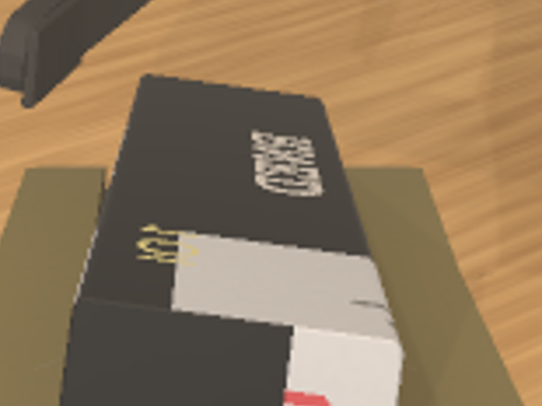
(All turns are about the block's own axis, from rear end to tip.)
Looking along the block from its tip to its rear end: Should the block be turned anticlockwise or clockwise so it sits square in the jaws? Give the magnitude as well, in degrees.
Clockwise, 8 degrees

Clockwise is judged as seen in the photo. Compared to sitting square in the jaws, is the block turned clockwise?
Yes

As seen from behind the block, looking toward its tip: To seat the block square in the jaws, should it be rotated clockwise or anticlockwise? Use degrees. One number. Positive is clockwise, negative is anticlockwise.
-8

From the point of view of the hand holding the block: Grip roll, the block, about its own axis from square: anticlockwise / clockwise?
Clockwise
